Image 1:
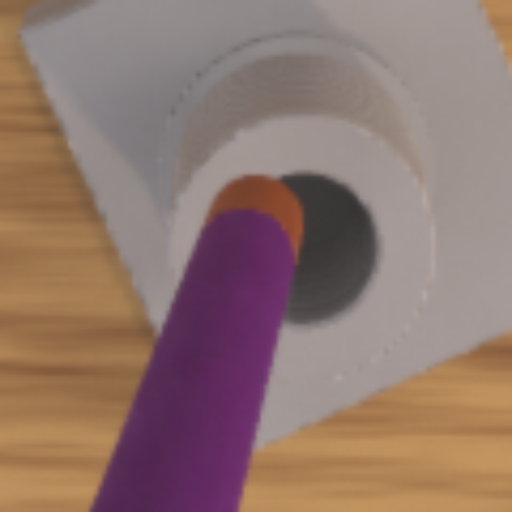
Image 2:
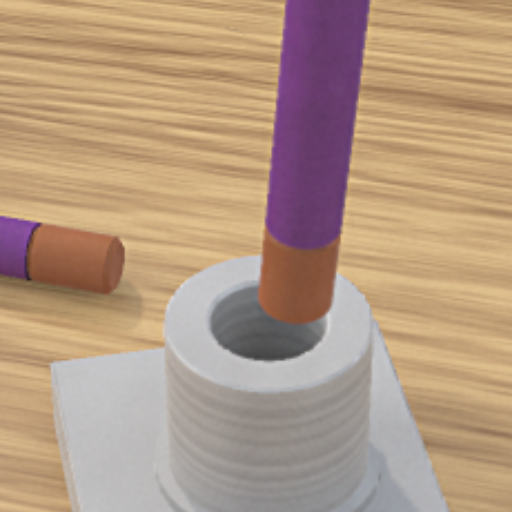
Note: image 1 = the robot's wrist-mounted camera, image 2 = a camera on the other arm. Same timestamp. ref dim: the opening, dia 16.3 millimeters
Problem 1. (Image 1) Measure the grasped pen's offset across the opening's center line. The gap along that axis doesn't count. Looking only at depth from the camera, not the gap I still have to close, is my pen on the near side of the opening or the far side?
It's on the near side.

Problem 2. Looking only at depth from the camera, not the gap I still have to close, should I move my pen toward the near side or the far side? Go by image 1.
Toward the far side.

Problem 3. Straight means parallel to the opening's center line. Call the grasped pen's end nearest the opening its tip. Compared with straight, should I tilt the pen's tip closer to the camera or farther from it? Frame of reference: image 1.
Closer to the camera.

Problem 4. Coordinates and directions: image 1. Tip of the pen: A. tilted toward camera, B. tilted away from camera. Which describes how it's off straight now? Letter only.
B
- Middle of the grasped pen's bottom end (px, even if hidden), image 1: x=255, y=221
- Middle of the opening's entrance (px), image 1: x=301, y=250
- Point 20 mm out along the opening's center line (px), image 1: x=305, y=318
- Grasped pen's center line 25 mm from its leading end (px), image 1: x=234, y=290
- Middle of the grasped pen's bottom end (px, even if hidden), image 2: x=294, y=302
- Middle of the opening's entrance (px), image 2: x=268, y=319
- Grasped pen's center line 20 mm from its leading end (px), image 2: x=306, y=193
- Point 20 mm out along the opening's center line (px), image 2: x=268, y=207
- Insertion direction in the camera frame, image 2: [0.06, 0.78, 0.62]
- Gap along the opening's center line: 9.4 mm
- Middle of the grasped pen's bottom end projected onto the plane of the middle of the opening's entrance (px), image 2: x=294, y=354
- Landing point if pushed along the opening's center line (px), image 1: x=255, y=192

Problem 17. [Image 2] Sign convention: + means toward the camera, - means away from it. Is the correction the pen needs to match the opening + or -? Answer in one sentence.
The correction is -.

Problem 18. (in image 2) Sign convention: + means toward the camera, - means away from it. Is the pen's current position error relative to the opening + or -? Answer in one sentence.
The error is +.
